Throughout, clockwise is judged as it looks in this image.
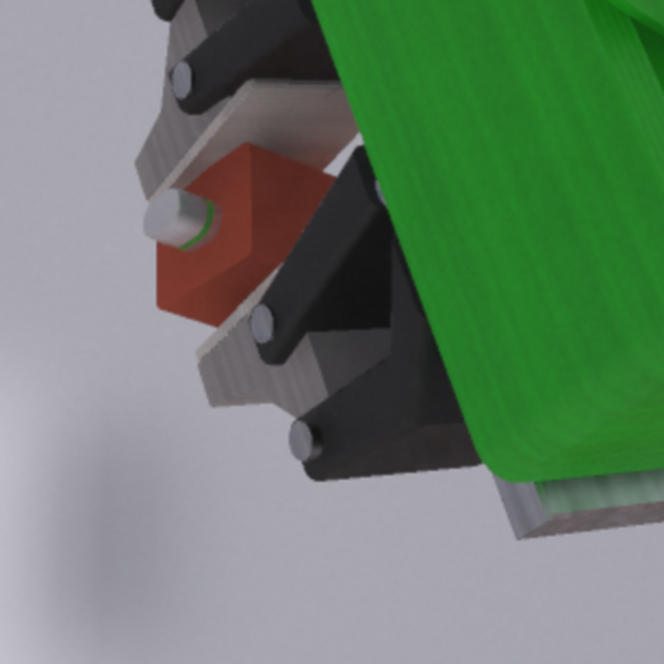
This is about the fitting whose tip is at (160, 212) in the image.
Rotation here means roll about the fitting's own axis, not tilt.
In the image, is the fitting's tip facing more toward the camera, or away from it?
toward
